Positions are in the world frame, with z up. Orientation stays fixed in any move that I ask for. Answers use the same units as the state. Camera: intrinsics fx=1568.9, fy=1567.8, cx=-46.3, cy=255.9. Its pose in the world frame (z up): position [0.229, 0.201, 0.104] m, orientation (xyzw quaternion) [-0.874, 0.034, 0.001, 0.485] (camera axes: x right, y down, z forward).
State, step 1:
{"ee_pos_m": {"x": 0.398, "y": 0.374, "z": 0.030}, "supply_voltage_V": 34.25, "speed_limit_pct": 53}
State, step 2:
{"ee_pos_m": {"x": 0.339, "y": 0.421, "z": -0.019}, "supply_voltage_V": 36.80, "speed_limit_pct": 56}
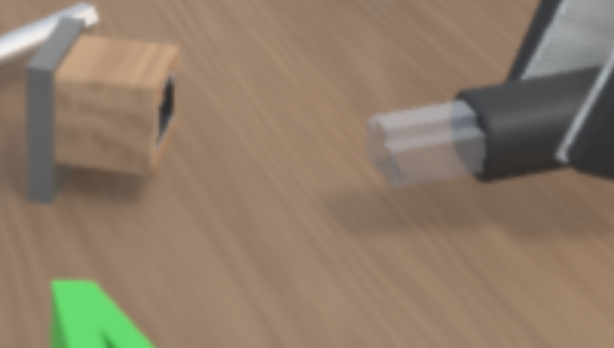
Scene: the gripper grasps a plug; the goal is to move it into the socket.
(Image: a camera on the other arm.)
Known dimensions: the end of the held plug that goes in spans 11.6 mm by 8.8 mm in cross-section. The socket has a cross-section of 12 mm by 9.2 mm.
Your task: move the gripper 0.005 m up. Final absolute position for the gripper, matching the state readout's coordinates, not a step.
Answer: {"x": 0.339, "y": 0.421, "z": -0.014}
